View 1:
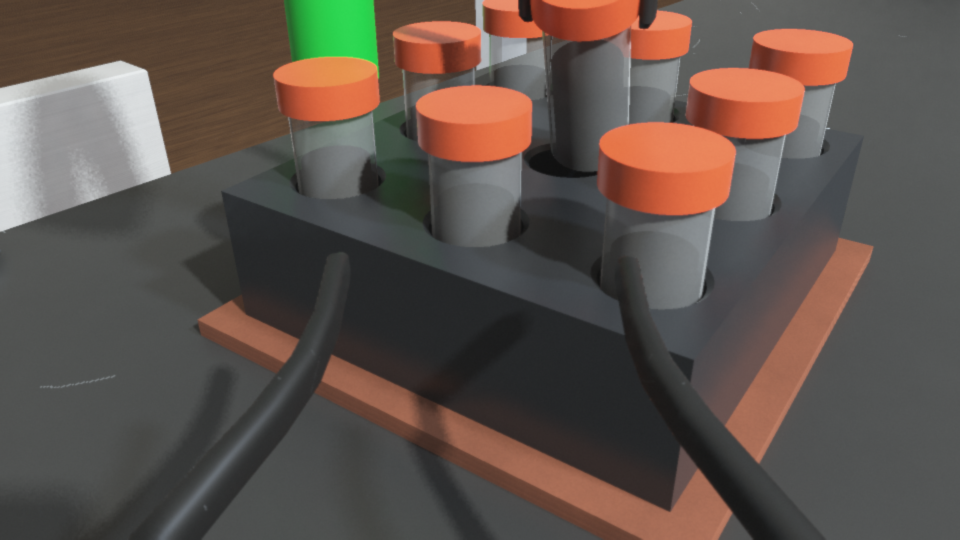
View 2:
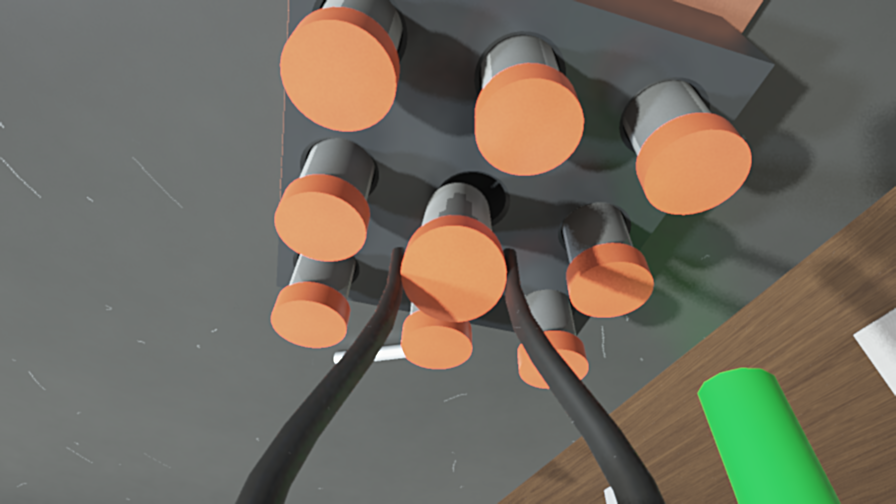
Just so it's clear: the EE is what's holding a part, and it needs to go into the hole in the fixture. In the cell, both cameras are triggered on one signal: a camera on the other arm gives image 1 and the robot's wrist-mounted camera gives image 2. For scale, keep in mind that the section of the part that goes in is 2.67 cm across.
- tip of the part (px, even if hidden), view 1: (589, 146)
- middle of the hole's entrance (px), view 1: (569, 159)
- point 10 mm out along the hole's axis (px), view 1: (570, 132)
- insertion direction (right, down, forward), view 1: [0.01, 0.86, 0.51]
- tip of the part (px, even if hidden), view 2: (457, 213)
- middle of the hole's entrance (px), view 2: (472, 202)
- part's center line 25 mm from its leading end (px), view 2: (456, 232)
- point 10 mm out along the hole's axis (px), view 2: (472, 217)
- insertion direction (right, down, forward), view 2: [0.02, -0.69, 0.73]
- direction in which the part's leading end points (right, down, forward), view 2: [0.03, -0.37, 0.93]
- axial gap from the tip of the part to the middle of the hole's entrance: 4.5 mm
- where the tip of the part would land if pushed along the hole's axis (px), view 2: (458, 206)
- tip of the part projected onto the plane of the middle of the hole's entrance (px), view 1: (588, 158)
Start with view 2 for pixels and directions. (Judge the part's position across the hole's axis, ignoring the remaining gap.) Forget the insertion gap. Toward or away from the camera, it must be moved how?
Toward the camera
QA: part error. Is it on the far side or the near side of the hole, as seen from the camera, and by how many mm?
Far side, 2.3 mm
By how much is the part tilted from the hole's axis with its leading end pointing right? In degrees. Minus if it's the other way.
0.3
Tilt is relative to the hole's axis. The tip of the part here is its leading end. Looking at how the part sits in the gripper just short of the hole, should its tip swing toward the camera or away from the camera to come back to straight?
Its tip should swing 21.5° toward the camera.
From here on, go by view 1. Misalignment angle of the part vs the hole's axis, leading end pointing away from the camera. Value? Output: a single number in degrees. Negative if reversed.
21.2
